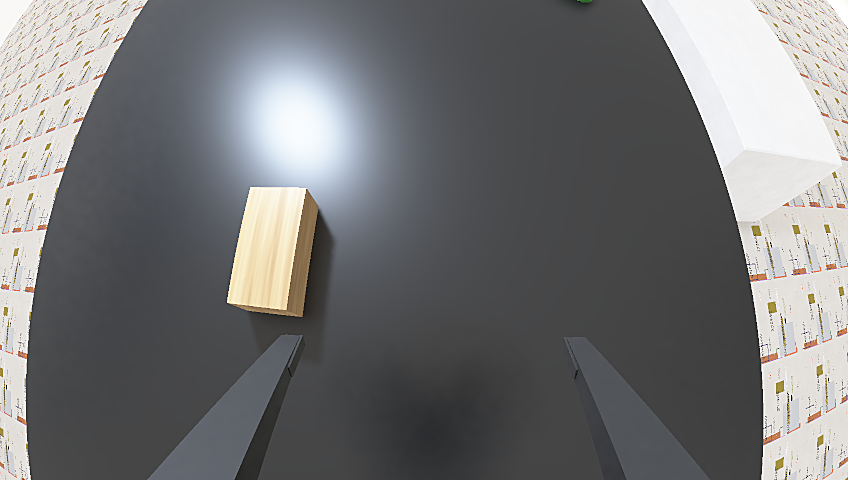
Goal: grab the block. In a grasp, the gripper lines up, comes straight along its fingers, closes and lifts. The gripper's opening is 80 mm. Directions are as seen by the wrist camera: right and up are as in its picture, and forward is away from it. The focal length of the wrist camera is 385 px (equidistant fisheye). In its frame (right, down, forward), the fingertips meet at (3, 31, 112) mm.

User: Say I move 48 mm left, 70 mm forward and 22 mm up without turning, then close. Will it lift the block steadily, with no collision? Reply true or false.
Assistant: false

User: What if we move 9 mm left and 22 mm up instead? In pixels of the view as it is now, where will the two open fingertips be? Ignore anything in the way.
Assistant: (275, 269) and (537, 272)

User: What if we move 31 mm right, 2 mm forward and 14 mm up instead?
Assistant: (401, 295) and (644, 291)

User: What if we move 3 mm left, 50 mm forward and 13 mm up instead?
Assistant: (331, 281) and (516, 283)

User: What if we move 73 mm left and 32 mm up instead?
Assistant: (127, 236) and (322, 236)

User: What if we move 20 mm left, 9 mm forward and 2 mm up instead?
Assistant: (257, 324) and (494, 332)

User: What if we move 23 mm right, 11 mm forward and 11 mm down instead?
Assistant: (381, 365) and (608, 359)
